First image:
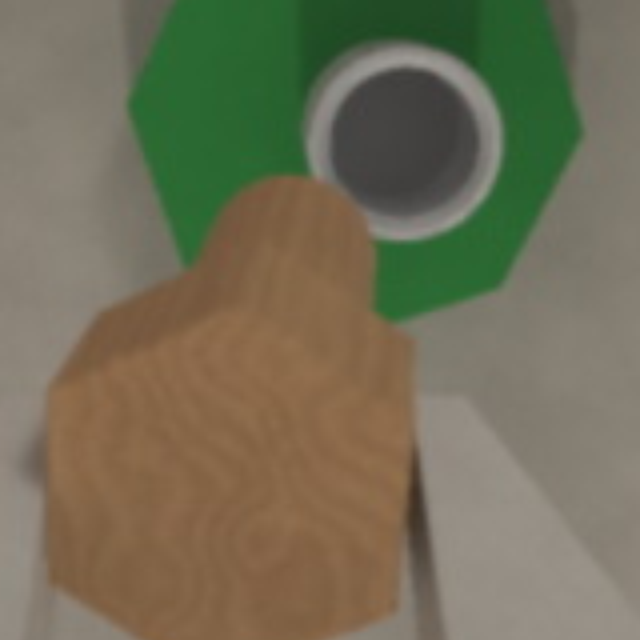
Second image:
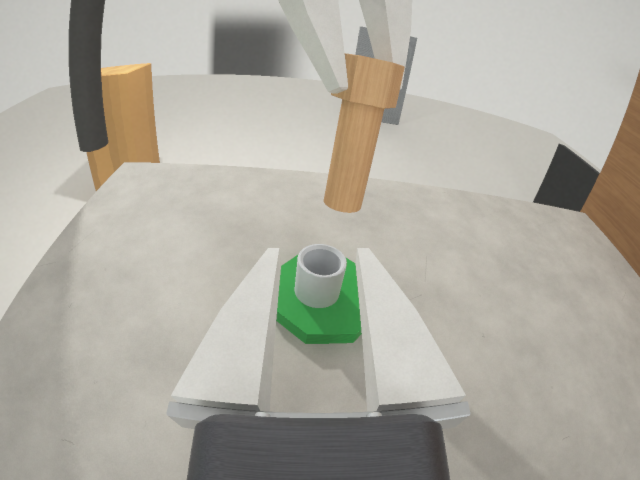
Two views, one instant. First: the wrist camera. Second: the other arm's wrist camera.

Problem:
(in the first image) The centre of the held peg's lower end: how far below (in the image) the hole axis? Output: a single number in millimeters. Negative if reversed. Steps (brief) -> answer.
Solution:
Tip at (291, 257), hole at (405, 144)
Gap along the axis ≈ 31.9 mm
Pushed straight in, it lands at (287, 226)
Its miss has a component of 82.7 px down in the image
Scale that way ≈ 5.71 px/mm
Offset = 82.7 / 5.71 = 14.5 mm
=> 14.5

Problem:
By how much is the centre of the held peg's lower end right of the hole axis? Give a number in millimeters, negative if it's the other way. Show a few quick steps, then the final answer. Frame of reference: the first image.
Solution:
Tip at (291, 257), hole at (405, 144)
Gap along the axis ≈ 31.9 mm
Pushed straight in, it lands at (287, 226)
Its miss has a component of 117.1 px left
Scale that way ≈ 5.72 px/mm
Offset = 117.1 / 5.72 = 20.5 mm
=> -20.5

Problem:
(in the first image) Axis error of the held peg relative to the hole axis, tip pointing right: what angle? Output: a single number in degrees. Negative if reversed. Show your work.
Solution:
Tip at (291, 257)
50 mm back along its center line: (264, 354)
If it were straight, that would be at (301, 326)
The difference has a component of 36.2 px left
At about 8.02 px/mm, that's 36.2 / 8.02 = 4.5 mm
Its rear end leans asin(4.5 / 50) = 5° that way, so its tip points right
=> 5

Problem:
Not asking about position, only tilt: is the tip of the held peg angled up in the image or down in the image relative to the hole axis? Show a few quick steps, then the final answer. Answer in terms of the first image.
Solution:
Tip at (291, 257)
50 mm back along its center line: (264, 354)
If it were straight, that would be at (301, 326)
The difference has a component of 28.7 px down in the image
At about 7.81 px/mm, that's 28.7 / 7.81 = 3.7 mm
Its rear end leans asin(3.7 / 50) = 4° that way, so its tip points up in the image
=> Up

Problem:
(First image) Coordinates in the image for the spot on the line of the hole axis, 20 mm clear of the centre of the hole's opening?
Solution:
(417, 156)

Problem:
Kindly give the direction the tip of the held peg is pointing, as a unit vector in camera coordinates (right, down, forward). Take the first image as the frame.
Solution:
[0.10, -0.30, 0.95]

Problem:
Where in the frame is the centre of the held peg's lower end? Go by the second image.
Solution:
(342, 203)

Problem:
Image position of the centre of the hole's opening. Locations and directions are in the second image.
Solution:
(322, 259)

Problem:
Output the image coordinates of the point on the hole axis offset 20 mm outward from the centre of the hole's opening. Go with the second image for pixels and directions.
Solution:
(326, 236)

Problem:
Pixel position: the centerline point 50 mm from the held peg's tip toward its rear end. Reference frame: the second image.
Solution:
(357, 132)

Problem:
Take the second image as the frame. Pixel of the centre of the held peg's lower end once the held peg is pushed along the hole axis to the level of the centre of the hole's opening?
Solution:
(335, 239)
